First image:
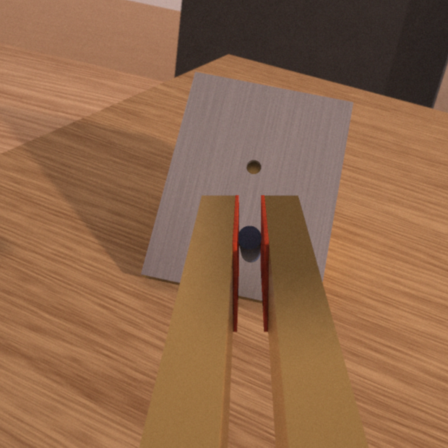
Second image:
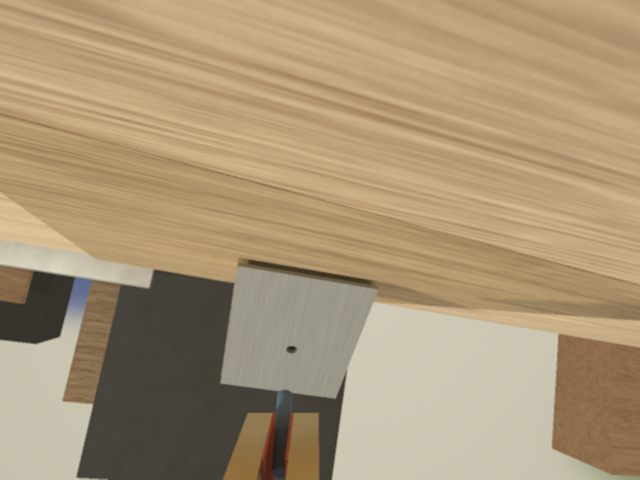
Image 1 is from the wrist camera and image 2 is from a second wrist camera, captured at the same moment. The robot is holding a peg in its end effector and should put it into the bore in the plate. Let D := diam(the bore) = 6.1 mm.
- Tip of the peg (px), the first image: (250, 252)
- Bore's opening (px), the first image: (253, 167)
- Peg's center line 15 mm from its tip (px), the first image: (250, 245)
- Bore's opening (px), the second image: (291, 349)
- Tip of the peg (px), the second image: (284, 394)
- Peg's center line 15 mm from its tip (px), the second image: (282, 431)
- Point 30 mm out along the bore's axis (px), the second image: (288, 397)
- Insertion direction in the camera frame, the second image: [-0.01, -0.57, 0.82]
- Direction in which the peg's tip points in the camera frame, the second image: [-0.02, -0.53, 0.85]
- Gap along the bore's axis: 60.3 mm
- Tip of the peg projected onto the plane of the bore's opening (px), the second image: (292, 287)
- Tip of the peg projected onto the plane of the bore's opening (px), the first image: (250, 277)
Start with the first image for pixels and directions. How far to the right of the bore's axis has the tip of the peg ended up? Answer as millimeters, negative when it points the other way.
-1.5
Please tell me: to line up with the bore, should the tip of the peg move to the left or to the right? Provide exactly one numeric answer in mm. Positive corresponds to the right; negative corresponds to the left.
1.5
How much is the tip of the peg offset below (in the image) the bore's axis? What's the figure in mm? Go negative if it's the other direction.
44.5
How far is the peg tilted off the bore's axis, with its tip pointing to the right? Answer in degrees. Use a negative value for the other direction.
1
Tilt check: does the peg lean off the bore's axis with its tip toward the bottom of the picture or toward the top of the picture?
Up
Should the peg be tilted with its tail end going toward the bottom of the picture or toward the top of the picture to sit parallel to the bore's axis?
Up
